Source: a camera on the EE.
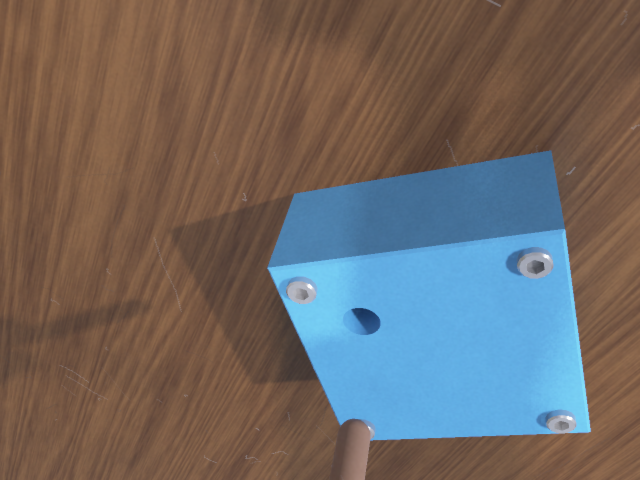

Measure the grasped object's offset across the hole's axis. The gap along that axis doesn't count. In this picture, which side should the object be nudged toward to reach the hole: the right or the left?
It should be nudged toward the left.
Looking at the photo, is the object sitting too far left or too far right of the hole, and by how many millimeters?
Too far right, 2 mm
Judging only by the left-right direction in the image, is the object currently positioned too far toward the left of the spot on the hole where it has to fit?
No
